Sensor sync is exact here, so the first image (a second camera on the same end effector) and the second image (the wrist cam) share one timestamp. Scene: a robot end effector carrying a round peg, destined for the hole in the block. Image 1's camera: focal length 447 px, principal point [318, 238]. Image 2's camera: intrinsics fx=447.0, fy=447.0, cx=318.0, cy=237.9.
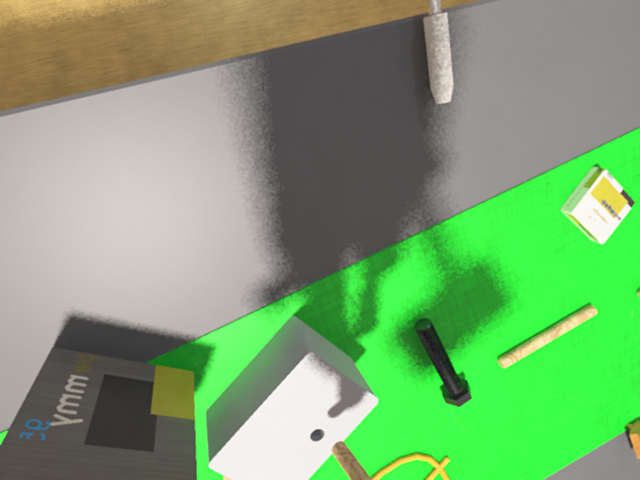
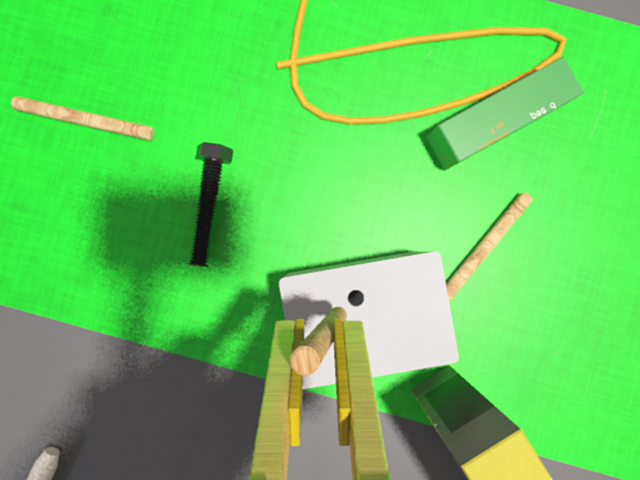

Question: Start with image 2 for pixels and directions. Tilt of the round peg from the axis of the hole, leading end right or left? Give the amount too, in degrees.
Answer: right, 9 deg

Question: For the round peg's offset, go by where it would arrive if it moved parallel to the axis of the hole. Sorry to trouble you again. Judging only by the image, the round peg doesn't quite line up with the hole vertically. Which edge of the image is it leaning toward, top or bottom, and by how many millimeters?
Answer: Bottom, 4.3 mm

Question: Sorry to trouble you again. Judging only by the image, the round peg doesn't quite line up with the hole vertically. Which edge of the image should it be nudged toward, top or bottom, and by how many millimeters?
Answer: Top, 4.3 mm
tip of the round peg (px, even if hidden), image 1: [338, 447]
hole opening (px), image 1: [317, 435]
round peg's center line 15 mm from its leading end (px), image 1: [354, 470]
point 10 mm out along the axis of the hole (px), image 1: [323, 450]
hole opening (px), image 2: [355, 298]
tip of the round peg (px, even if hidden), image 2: [338, 315]
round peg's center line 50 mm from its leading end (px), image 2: [318, 342]
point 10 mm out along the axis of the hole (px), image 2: [358, 300]
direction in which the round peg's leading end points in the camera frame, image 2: [0.15, 0.02, 0.99]
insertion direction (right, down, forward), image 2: [0.00, 0.02, 1.00]
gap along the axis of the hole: 18.4 mm
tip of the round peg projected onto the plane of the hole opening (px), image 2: [336, 308]
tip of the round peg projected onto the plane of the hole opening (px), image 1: [325, 418]

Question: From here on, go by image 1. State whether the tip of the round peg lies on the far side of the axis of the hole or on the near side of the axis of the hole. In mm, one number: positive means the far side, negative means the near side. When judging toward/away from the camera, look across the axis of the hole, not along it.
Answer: -6.6

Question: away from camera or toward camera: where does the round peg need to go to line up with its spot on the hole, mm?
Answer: away from camera, 6.6 mm
